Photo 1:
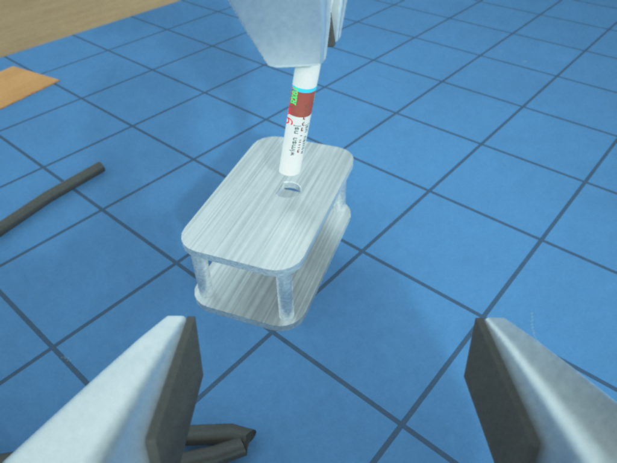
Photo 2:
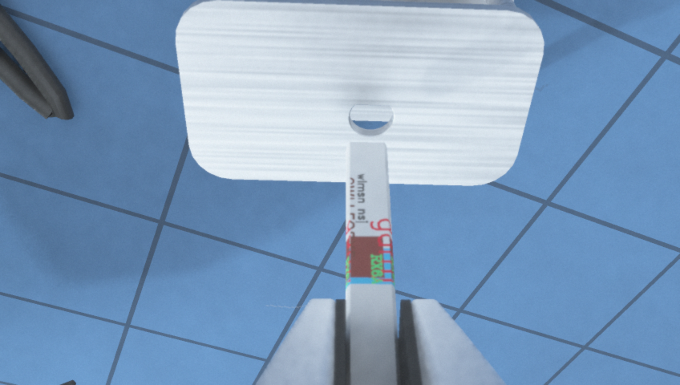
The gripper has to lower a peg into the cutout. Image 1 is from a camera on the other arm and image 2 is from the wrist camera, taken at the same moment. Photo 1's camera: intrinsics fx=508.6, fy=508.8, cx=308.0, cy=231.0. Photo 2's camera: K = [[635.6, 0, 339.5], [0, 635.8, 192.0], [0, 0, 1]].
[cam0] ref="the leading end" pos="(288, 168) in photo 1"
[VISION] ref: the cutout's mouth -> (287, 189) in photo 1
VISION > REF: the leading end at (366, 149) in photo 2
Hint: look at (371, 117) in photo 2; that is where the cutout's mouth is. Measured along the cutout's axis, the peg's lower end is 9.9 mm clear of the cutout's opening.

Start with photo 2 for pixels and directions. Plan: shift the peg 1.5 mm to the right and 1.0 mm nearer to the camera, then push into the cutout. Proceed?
No. Tilt the peg's tail end 11° nearer to the camera, pivoting on its leading end. Roll it 2° clockwise, as seen from its tail end. Then make that move, and push it straight in.
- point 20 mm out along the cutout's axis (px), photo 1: (285, 140)
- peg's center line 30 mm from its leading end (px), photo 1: (302, 89)
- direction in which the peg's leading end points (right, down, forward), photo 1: [-0.16, 0.69, 0.70]
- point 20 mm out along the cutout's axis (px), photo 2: (376, 175)
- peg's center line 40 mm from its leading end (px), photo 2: (371, 332)
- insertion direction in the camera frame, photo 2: [0.00, -0.62, 0.78]
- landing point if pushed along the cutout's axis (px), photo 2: (364, 122)
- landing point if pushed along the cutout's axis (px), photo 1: (289, 192)
